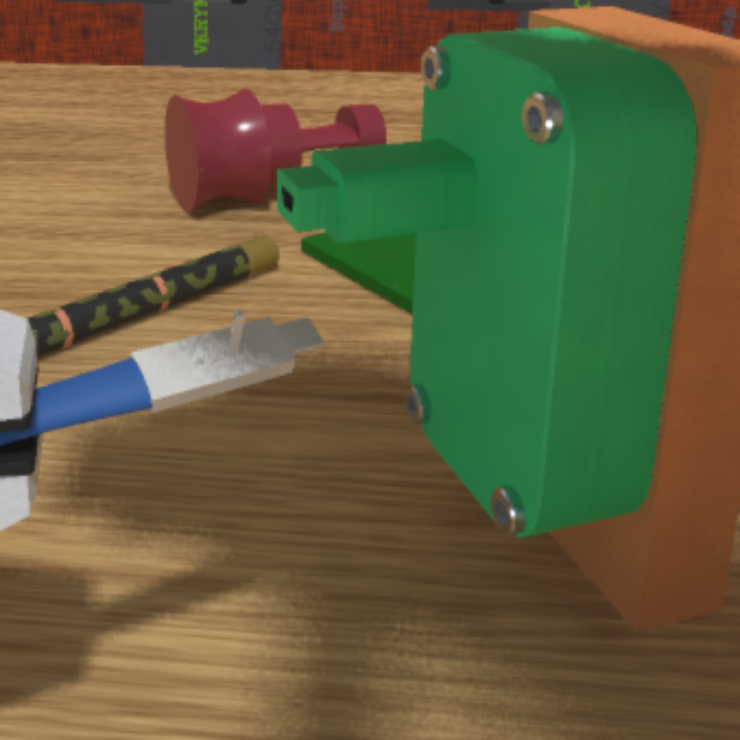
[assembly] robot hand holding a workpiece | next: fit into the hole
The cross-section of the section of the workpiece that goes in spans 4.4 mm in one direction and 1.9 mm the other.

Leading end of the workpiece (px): [315, 334]
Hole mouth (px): [287, 200]
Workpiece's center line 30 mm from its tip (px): [69, 402]
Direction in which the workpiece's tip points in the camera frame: [0.89, -0.16, 0.42]
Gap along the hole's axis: 3.2 mm
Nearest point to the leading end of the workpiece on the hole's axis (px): [265, 202]
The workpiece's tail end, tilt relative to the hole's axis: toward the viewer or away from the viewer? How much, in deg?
Toward, 8°
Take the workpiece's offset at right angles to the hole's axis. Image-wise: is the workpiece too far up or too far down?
Too far down
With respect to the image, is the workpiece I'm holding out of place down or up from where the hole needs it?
down
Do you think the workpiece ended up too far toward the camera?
Yes
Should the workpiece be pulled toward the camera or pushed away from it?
pushed
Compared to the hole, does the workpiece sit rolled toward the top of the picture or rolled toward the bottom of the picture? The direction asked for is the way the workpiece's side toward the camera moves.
Down
